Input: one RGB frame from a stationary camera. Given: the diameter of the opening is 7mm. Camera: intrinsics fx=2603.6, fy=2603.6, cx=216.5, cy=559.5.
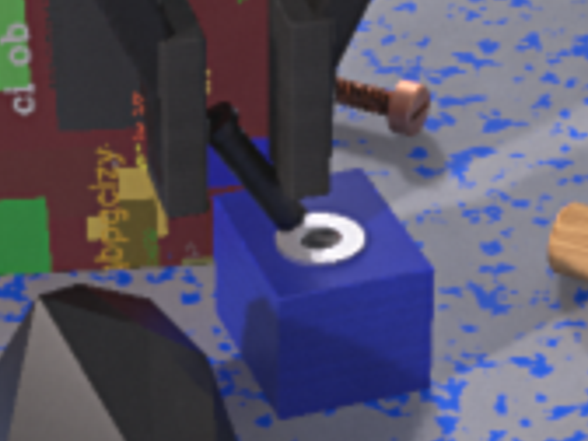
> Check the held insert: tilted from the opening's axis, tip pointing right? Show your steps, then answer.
Tip at (292, 219)
20 mm back along its center line: (232, 145)
If it were straight, that would be at (291, 123)
The difference has a component of 59.3 px left
At about 5.62 px/mm, that's 59.3 / 5.62 = 10.6 mm
Its rear end leans asin(10.6 / 20) = 32° that way, so its tip points right
Final answer: yes
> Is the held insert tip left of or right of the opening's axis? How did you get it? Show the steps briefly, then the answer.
Tip at (292, 219), opening at (319, 237)
Gap along the axis ≈ 5.4 mm
Pushed straight in, it lands at (292, 244)
Its miss has a component of 27.2 px left
Scale that way ≈ 5.43 px/mm
Offset = 27.2 / 5.43 = 5.0 mm
Final answer: left
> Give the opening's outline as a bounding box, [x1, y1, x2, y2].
[300, 227, 338, 247]
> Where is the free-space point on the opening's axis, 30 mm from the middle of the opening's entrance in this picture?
(320, 93)
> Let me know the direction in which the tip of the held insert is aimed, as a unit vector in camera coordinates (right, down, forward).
[0.55, 0.58, 0.60]
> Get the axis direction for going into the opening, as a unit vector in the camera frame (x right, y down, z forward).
[0.02, 0.77, 0.64]
